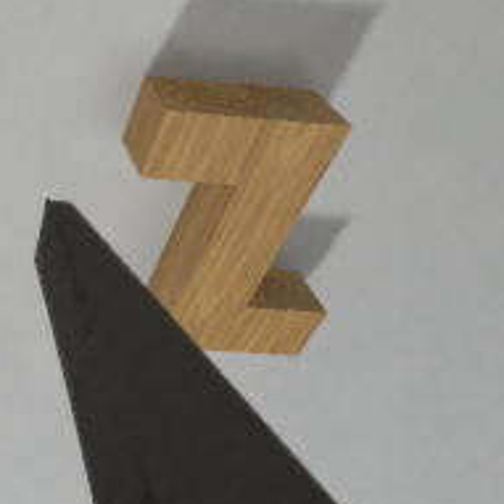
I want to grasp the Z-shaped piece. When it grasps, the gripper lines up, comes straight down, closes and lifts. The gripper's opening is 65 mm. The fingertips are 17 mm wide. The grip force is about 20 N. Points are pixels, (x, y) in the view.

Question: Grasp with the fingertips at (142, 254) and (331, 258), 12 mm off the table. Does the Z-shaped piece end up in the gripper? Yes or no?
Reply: Yes
